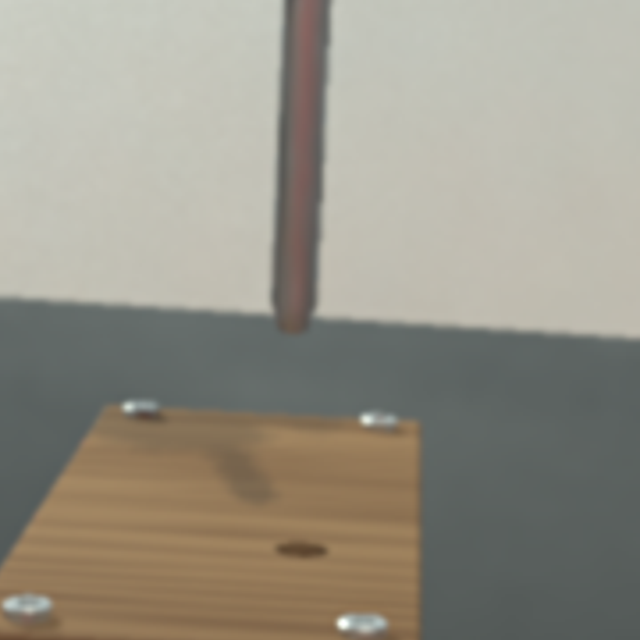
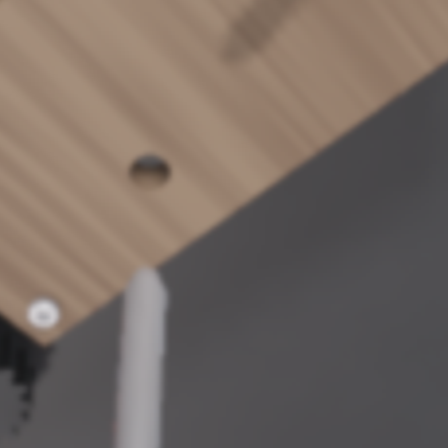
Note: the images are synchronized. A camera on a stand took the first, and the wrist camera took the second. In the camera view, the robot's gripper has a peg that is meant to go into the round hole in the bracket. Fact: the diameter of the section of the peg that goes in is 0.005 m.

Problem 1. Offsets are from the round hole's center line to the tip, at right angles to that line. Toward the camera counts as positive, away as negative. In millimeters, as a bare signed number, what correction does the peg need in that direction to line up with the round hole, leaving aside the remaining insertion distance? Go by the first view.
1.4

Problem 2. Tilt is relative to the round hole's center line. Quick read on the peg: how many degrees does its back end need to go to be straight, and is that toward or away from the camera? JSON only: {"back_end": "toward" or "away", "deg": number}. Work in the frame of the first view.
{"back_end": "away", "deg": 2}

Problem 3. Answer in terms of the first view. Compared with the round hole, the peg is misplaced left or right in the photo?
Left

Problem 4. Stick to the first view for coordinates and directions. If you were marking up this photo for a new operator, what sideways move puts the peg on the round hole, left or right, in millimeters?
Right, 1.9 mm
